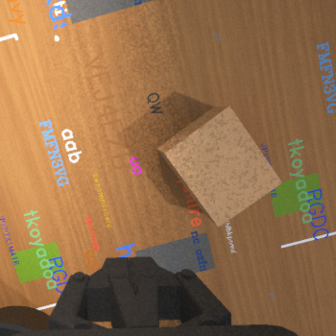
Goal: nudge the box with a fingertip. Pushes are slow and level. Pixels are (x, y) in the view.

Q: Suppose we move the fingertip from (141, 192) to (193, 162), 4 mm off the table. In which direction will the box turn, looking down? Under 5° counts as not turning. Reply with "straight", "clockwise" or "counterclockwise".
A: clockwise
